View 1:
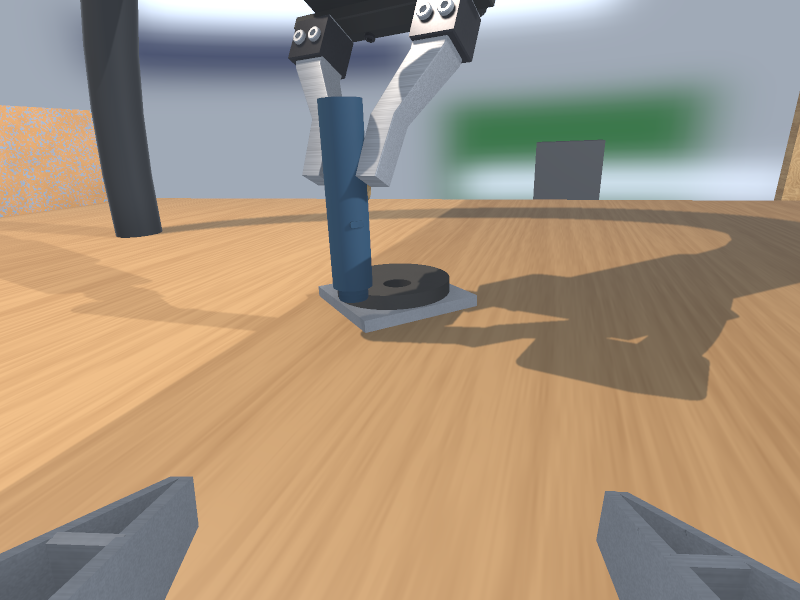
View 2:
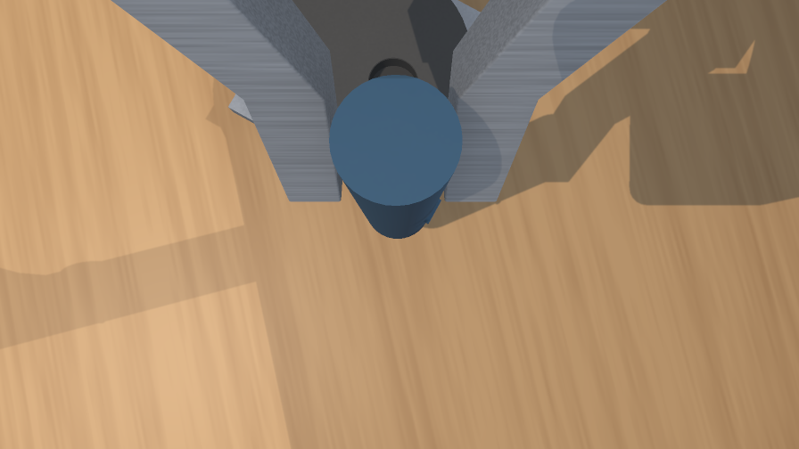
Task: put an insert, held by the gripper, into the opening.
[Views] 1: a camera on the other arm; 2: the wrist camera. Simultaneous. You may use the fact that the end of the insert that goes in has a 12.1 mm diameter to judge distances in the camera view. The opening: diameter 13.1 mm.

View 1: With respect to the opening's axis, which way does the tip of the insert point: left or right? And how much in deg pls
0 degrees
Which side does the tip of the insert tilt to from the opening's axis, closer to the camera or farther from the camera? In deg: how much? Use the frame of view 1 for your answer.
0 degrees
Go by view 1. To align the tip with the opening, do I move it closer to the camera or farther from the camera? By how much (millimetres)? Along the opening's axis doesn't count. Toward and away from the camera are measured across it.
29 mm farther
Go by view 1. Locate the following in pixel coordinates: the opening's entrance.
[397, 282]
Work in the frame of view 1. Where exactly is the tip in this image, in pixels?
[353, 298]
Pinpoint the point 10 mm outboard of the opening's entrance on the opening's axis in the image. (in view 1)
[396, 262]
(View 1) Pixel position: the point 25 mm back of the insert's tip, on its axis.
[349, 237]
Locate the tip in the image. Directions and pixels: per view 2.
[397, 209]
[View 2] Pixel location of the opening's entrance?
[393, 81]
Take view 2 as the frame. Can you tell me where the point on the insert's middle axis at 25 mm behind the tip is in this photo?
[397, 195]
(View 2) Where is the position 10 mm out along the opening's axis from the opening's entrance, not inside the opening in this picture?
[392, 68]
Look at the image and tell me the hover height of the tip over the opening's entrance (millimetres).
3
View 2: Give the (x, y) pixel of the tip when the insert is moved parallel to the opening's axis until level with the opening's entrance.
[397, 210]
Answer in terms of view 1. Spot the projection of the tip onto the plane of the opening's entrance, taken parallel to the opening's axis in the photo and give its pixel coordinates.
[354, 305]
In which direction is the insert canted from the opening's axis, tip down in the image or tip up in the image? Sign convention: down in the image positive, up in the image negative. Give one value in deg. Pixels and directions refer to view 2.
0
